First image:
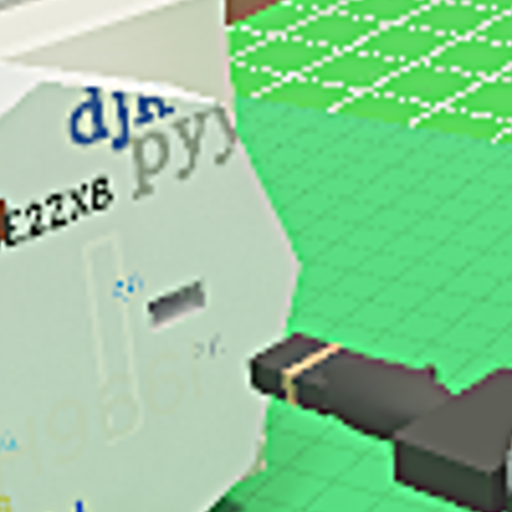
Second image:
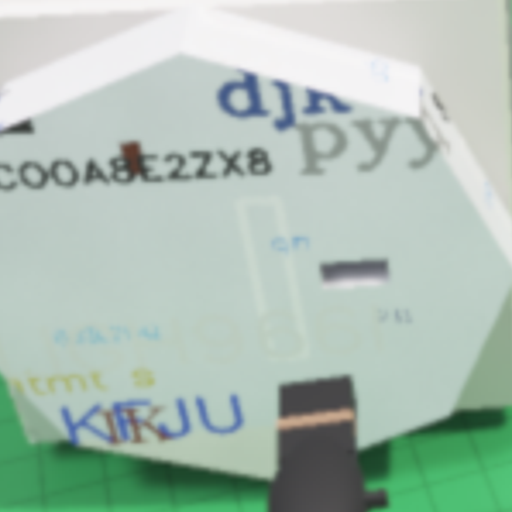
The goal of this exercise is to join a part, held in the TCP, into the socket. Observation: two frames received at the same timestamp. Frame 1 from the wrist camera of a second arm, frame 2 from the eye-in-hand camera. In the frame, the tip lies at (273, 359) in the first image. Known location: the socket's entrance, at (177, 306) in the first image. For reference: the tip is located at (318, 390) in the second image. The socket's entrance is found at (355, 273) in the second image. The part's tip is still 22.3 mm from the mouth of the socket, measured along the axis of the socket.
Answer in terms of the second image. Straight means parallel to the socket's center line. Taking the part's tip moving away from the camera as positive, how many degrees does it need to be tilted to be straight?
-3°
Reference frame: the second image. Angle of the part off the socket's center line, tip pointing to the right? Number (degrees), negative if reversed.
-2
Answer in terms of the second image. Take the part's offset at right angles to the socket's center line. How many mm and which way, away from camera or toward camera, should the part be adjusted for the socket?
1.0 mm away from the camera.
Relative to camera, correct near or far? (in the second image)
Far
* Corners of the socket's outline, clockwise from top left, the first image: (148, 302), (202, 279), (205, 309), (152, 333)
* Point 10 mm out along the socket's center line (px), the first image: (228, 329)
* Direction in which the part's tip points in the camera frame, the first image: [-0.72, -0.27, 0.64]
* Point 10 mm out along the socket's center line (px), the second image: (352, 326)
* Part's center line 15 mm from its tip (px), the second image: (317, 484)
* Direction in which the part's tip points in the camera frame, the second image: [-0.17, -0.59, 0.79]
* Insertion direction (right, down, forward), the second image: [-0.12, -0.63, 0.77]
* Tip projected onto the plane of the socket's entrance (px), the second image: (327, 266)
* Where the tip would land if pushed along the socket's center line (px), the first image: (155, 304)
